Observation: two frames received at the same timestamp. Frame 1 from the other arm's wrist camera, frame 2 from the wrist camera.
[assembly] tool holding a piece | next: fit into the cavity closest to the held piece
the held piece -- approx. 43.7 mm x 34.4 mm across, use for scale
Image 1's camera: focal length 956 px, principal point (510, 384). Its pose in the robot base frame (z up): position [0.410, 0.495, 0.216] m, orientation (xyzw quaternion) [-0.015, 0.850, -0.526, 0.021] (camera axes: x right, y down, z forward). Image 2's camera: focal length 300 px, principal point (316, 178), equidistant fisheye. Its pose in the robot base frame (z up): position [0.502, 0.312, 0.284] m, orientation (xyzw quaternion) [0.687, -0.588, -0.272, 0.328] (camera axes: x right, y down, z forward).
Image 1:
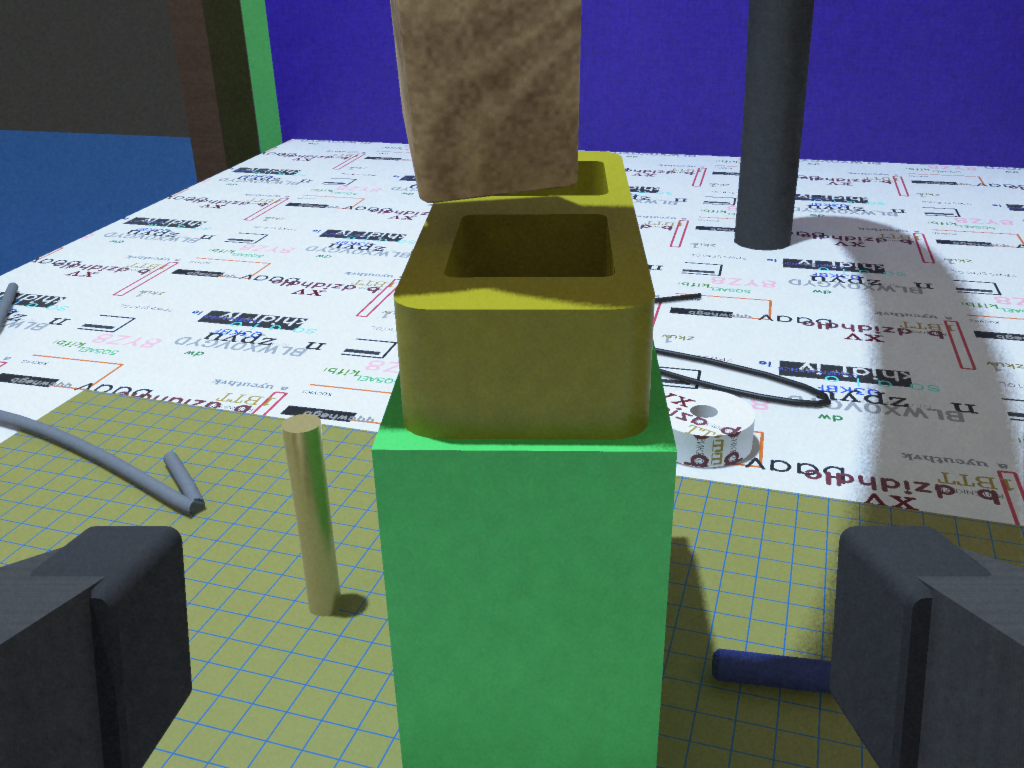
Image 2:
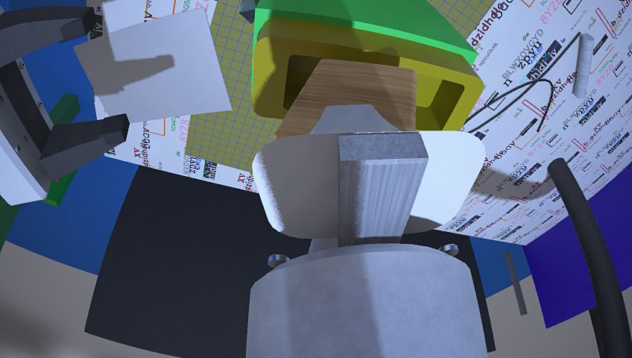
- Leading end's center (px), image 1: (485, 147)
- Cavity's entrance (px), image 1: (531, 242)
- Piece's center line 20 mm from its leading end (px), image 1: (481, 63)
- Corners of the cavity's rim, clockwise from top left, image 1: (462, 214), (606, 213), (615, 276), (442, 277)
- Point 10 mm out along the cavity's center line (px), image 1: (531, 198)
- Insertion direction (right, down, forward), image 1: [0.02, 0.90, 0.45]
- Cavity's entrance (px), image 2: (327, 88)
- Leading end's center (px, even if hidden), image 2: (366, 94)
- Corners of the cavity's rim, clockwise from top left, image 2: (289, 54), (376, 67), (359, 118), (282, 109)
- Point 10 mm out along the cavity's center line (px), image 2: (328, 99)
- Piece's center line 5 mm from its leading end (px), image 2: (364, 100)
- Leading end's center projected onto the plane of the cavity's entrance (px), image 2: (361, 75)
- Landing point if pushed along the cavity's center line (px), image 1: (487, 222)

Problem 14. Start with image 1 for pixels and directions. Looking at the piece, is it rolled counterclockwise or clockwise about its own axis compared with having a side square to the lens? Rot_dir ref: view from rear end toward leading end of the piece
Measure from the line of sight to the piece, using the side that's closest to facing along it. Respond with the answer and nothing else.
Counterclockwise

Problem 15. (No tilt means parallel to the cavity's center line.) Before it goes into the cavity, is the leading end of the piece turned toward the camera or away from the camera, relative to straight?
away

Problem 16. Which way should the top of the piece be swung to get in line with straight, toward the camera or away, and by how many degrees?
Away from the camera, 16.6°

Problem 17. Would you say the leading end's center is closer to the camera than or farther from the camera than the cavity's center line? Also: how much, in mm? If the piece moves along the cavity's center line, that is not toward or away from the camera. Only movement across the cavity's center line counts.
16 mm farther

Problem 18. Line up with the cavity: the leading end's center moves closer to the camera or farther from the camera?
Closer

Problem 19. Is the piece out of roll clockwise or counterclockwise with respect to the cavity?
Counterclockwise

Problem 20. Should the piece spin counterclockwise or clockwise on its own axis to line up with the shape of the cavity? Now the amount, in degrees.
12.3 degrees clockwise

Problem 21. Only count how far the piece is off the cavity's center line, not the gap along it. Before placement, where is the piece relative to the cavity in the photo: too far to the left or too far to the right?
It's too far to the left.

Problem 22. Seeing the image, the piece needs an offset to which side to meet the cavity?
The right
